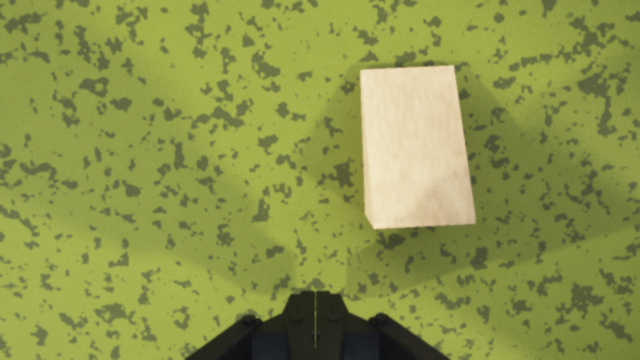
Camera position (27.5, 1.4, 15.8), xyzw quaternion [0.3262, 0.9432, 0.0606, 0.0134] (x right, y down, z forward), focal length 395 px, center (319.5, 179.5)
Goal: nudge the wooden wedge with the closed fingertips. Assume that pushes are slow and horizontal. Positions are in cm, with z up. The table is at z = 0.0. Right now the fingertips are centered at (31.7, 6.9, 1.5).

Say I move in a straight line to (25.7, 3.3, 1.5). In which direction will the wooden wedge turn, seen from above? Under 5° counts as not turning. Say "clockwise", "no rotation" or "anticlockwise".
clockwise

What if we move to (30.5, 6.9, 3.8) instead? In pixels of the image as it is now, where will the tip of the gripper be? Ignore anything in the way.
(344, 326)
